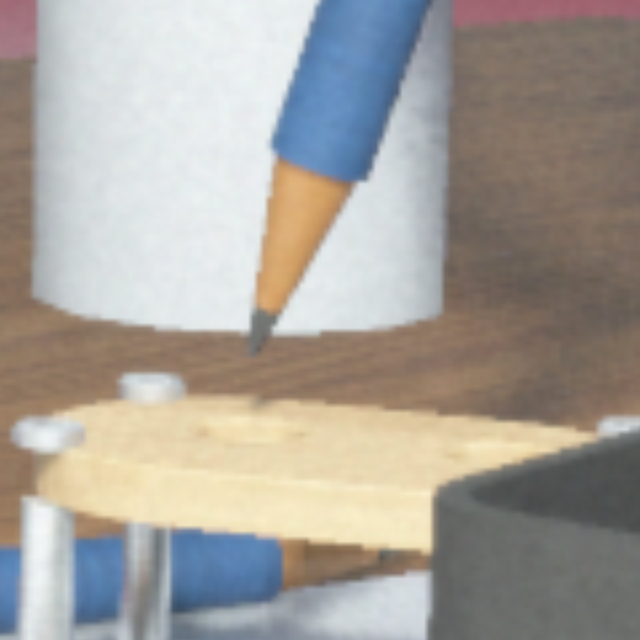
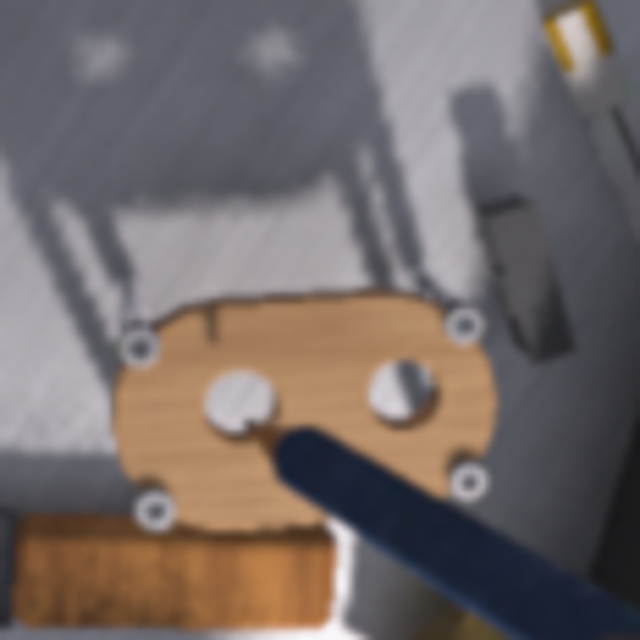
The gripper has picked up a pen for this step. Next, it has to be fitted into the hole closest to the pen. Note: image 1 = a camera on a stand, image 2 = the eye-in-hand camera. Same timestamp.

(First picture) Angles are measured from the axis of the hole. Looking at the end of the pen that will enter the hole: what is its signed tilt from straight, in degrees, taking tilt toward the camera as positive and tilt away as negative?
-6°
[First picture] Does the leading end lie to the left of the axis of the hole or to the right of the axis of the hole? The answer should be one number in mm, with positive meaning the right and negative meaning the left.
-0.2
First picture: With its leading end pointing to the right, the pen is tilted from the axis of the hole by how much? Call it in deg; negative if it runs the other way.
-16
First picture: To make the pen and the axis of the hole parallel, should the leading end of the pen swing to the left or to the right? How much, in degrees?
16° right
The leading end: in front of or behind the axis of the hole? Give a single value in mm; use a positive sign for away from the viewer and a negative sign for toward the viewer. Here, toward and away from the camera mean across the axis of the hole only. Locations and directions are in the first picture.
-0.3
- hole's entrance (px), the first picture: (250, 429)
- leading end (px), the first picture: (251, 354)
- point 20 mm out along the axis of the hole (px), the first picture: (257, 234)
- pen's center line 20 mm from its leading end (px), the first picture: (315, 172)
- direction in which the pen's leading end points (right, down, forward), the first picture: [-0.36, 0.91, 0.21]
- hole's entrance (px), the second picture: (241, 406)
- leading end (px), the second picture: (246, 422)
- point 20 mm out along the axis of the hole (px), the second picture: (254, 443)
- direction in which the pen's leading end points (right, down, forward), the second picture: [-0.56, -0.31, 0.77]
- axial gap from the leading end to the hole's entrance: 7.8 mm
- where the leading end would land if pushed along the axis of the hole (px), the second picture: (241, 409)
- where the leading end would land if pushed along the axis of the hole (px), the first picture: (249, 429)
